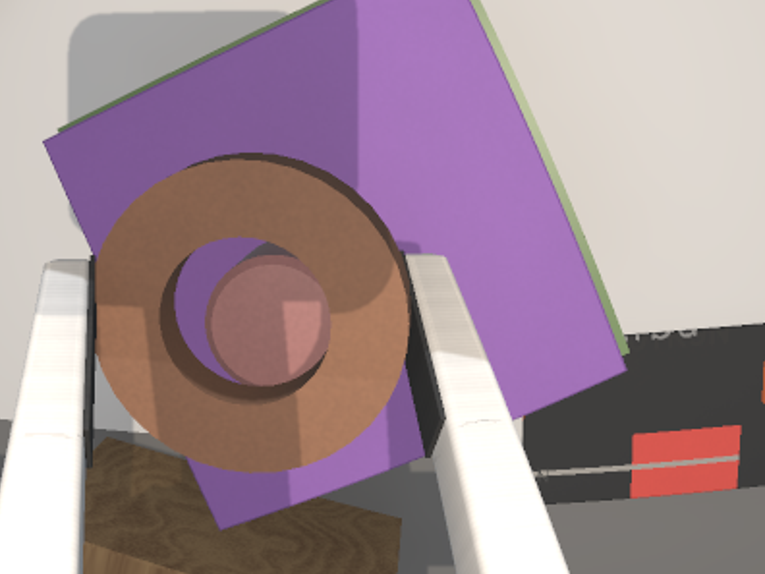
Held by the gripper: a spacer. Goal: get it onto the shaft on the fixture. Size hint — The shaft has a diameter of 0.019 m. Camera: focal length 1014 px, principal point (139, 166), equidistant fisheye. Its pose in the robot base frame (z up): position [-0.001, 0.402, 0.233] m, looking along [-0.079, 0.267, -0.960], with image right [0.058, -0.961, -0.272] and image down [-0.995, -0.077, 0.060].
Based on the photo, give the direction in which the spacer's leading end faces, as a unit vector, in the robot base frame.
[0.08, -0.03, -1.00]
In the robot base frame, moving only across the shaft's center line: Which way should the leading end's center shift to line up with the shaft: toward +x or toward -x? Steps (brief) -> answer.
Move to the right ≈ 1.9 mm, along [0.06, -1.00, 0.00]
Move toward the bottom of the picture ≈ 3.1 mm, along [-1.00, -0.06, 0.00]
x: 1.9 × 0.06 + 3.1 × -1.0 = -3.0 mm
Answer: -x
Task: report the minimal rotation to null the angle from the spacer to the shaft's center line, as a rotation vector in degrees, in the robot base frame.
[2, 5, 0]
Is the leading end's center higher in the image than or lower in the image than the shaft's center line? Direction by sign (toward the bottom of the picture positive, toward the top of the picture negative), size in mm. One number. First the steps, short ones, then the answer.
Leading end at (255, 307), shaft at (273, 326)
Gap along the axis ≈ 3.3 mm
Pushed straight on, it lands at (259, 302)
Its miss has a component of 23.1 px toward the top of the picture
Scale that way ≈ 7.39 px/mm
Offset = 23.1 / 7.39 = 3.1 mm
Answer: -3.1
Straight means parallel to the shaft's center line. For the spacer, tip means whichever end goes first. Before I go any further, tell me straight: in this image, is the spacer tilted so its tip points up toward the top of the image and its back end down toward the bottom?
Yes
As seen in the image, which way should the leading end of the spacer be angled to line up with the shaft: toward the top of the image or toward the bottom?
bottom
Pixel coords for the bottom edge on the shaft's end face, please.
(271, 386)
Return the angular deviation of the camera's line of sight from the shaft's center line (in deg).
15°
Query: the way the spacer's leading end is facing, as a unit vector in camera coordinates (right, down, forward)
[0.31, -0.14, 0.94]
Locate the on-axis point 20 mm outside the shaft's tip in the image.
(247, 364)
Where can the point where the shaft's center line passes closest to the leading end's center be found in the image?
(269, 332)
